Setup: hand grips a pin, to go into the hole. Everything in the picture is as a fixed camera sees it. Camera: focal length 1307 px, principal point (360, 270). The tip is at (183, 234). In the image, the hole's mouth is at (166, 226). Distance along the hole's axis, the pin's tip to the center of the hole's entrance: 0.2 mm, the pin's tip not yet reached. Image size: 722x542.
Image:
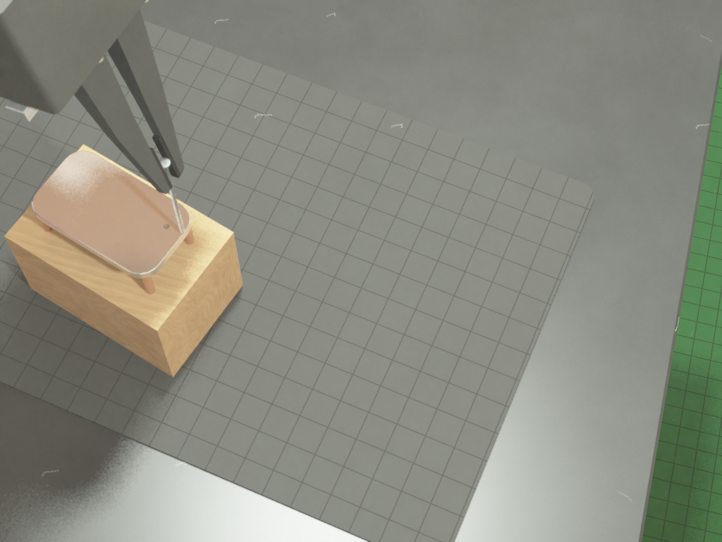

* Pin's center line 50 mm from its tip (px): (171, 189)
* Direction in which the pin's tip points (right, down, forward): [-0.01, 0.41, 0.91]
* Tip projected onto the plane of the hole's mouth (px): (183, 234)
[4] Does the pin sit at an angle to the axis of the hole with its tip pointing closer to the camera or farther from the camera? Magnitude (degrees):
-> Farther, 2°
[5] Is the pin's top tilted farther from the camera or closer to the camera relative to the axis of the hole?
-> Closer
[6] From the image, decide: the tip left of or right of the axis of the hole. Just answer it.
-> Right
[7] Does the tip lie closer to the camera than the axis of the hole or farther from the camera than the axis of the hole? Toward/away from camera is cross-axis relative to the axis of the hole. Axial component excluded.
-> Closer
